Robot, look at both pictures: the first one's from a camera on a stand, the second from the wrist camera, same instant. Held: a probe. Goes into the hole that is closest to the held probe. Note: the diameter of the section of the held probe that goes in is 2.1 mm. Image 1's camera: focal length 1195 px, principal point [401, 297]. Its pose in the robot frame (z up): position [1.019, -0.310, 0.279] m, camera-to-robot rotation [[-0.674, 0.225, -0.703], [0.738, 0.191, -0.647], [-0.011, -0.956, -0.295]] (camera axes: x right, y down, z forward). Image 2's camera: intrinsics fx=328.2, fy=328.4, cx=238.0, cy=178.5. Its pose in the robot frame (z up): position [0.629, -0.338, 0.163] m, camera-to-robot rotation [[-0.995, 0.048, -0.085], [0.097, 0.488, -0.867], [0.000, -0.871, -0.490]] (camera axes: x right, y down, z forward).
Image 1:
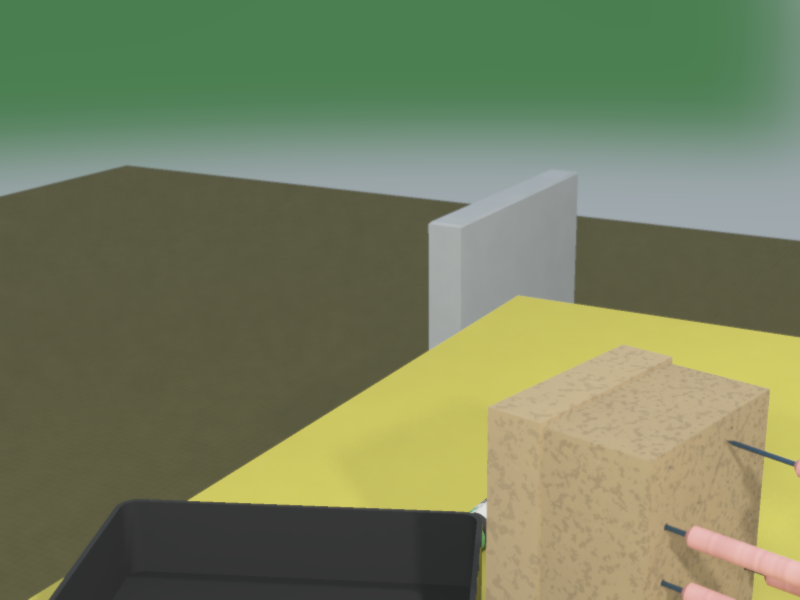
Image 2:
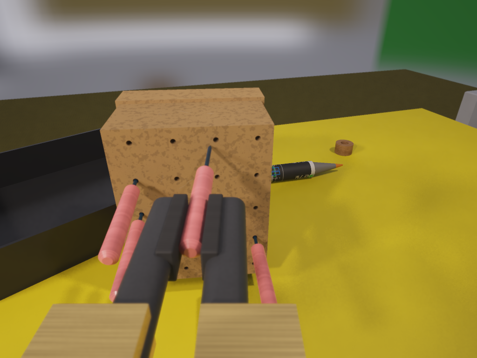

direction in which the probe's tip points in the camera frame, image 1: [-0.67, -0.21, 0.71]
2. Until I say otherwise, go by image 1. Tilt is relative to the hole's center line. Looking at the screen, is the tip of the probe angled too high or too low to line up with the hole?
Too high
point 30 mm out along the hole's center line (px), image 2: [218, 165]
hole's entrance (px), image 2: [215, 139]
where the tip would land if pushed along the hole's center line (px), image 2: [210, 145]
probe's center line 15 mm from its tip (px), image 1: [761, 452]
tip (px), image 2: [210, 145]
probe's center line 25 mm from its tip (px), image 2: [206, 167]
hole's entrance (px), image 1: [731, 430]
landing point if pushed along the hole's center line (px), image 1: [726, 440]
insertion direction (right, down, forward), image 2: [-0.10, -0.49, 0.87]
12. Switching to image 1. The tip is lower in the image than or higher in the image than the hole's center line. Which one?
lower
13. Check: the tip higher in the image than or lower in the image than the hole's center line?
lower
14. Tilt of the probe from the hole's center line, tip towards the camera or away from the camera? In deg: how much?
5° away
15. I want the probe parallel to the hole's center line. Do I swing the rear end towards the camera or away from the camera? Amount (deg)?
5° away
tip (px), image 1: [726, 440]
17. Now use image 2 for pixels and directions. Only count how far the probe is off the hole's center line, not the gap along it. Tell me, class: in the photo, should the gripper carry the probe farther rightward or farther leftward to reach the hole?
It should carry it farther rightward.
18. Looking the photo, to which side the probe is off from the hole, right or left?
Left
